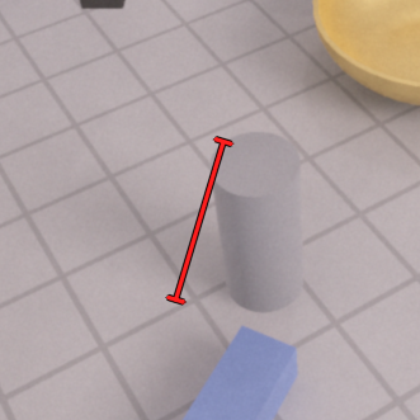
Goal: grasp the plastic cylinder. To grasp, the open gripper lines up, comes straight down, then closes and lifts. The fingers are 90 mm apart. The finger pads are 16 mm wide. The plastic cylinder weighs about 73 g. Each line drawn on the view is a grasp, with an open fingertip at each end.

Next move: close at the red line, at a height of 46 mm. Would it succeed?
No
